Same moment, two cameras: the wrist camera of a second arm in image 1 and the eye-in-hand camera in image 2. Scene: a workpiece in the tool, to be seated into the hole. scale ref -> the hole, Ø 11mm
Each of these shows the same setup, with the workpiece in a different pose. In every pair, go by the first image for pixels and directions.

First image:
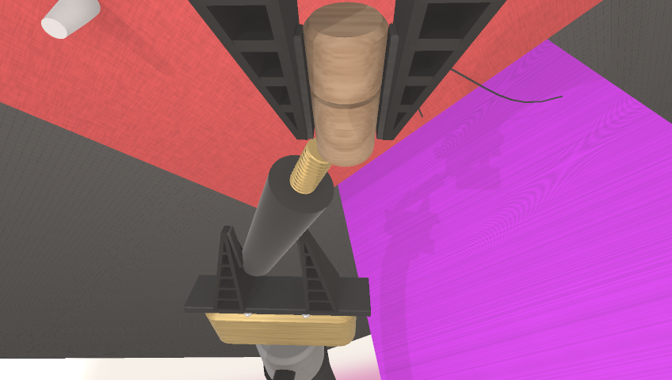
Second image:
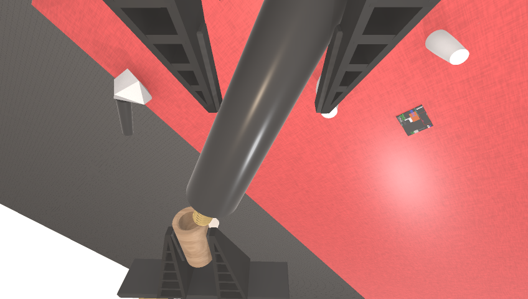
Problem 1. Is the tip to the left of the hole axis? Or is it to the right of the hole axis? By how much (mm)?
7 mm left
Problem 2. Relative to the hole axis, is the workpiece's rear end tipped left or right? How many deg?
25° left
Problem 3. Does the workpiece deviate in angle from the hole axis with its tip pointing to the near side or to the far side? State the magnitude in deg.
2° to the near side
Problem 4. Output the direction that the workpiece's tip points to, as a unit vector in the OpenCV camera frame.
[0.40, -0.50, -0.76]
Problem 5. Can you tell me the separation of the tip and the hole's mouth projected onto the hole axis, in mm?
2

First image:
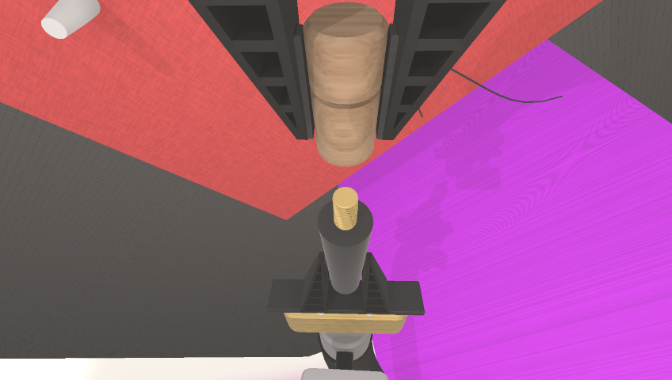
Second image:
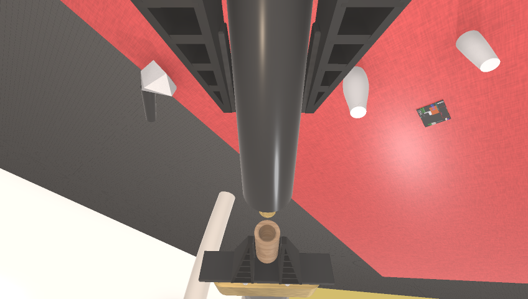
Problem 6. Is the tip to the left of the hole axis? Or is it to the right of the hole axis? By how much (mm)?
0 mm
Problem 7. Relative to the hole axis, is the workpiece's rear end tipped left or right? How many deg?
0°
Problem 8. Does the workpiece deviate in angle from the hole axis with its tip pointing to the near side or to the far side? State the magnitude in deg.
0°
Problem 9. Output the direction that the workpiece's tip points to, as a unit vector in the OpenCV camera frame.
[-0.03, -0.56, -0.83]
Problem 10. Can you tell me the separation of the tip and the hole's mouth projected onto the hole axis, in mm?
28

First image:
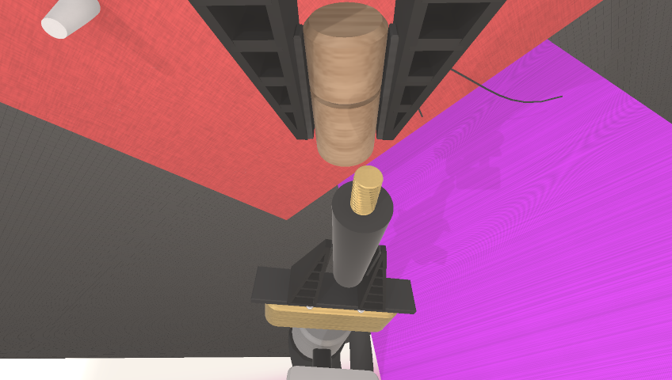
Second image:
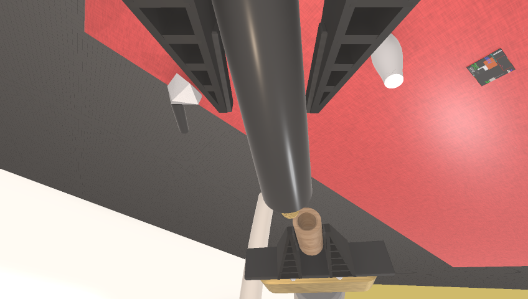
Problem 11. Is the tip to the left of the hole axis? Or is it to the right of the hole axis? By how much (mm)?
8 mm right
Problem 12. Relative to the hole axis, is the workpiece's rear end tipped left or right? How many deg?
3° left
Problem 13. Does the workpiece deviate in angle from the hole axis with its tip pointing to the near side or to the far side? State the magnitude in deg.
1° to the near side
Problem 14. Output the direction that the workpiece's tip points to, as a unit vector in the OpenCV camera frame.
[0.03, -0.55, -0.83]
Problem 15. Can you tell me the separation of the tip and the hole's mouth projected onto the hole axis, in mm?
14

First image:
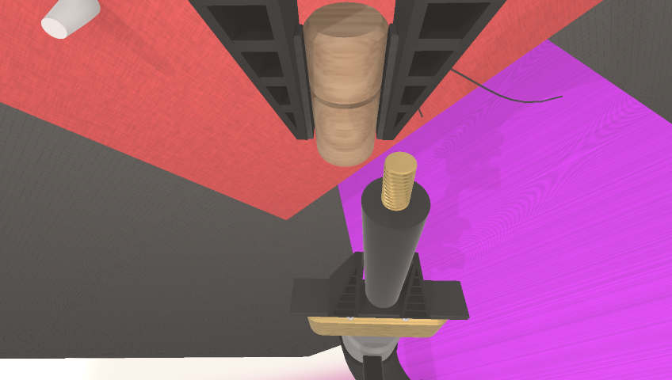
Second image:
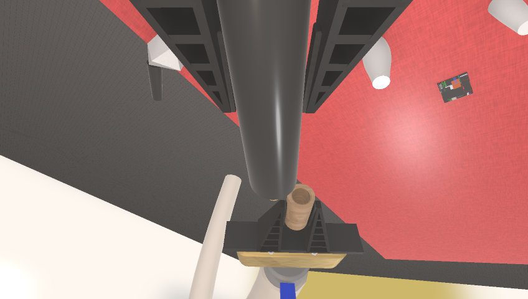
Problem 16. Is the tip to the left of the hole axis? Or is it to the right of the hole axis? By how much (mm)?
17 mm right
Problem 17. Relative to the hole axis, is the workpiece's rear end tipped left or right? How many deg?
4° right
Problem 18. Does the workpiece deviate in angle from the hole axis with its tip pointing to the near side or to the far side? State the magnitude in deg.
6° to the far side
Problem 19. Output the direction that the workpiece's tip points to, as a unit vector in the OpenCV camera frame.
[-0.07, -0.65, -0.76]
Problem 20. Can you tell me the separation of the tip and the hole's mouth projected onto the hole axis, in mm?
5
